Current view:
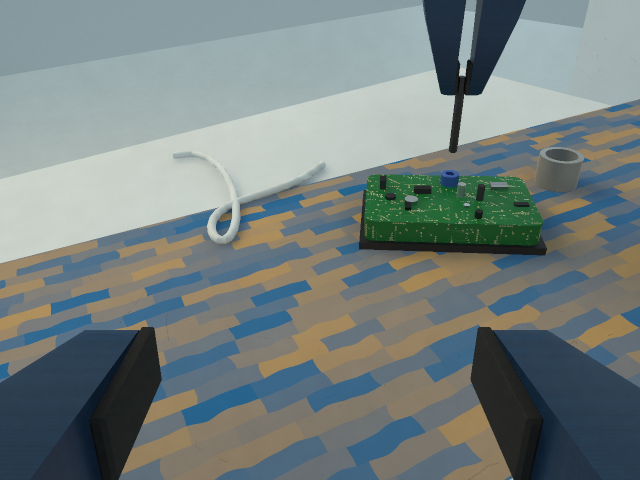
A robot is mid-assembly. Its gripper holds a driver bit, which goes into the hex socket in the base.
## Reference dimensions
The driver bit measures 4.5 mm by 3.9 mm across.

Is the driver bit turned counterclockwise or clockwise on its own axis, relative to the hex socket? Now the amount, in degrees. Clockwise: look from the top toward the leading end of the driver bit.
Hard to tell from this view: somewhere between 46 degrees clockwise and 10 degrees counterclockwise. A closer look or another angle would help.
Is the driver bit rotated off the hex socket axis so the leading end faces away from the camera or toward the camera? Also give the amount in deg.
0 degrees
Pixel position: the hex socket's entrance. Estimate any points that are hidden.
[450, 173]
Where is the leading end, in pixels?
[452, 151]
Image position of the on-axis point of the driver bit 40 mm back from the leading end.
[461, 79]
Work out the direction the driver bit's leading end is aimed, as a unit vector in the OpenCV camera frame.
[0.03, 0.84, 0.55]
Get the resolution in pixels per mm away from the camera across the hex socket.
0.8
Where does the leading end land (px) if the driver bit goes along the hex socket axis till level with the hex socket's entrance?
[450, 173]
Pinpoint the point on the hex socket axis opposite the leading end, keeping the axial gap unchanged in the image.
[452, 151]
